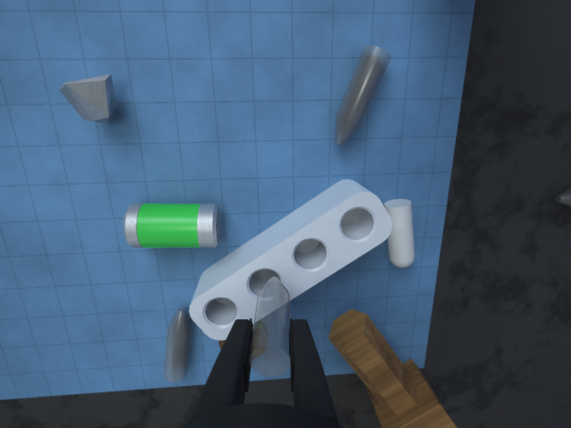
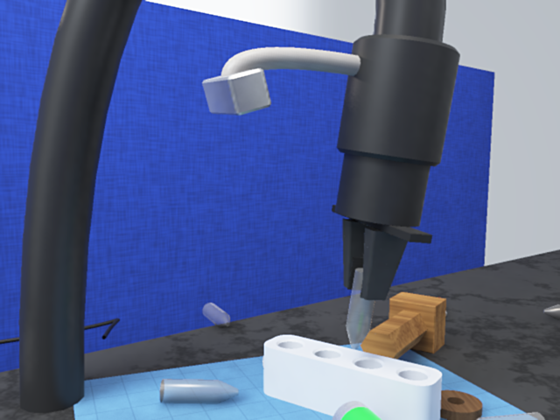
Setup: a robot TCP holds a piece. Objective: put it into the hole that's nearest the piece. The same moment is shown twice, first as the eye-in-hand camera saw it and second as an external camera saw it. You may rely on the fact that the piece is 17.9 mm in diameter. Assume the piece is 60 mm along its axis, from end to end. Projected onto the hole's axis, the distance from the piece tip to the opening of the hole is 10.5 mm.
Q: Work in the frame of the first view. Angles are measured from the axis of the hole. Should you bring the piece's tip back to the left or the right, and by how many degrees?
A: The left, 5°

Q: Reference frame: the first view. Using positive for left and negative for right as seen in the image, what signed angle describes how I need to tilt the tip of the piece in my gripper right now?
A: 5°

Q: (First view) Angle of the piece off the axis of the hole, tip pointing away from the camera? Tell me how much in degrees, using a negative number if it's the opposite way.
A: -6

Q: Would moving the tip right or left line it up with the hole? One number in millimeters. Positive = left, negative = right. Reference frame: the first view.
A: 5.9

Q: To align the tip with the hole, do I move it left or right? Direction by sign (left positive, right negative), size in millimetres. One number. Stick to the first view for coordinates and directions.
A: 5.9

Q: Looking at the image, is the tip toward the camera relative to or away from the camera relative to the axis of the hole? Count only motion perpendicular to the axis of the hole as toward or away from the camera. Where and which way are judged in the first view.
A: toward
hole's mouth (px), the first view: [265, 284]
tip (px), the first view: [274, 279]
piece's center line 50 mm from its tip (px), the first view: [270, 344]
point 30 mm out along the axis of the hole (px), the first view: [266, 312]
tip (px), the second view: [354, 348]
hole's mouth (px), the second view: [368, 362]
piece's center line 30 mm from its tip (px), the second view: [360, 310]
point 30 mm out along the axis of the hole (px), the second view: [369, 324]
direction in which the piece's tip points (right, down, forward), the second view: [-0.15, 0.98, 0.13]
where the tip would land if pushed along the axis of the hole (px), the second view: [354, 361]
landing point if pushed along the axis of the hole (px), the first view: [273, 271]

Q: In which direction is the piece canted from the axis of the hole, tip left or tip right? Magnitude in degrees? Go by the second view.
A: left, 8°

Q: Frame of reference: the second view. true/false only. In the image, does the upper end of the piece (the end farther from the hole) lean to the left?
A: false

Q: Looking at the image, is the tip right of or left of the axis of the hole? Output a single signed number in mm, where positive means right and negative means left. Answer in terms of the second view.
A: -10.7

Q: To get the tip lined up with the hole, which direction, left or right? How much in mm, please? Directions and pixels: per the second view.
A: right, 10.7 mm
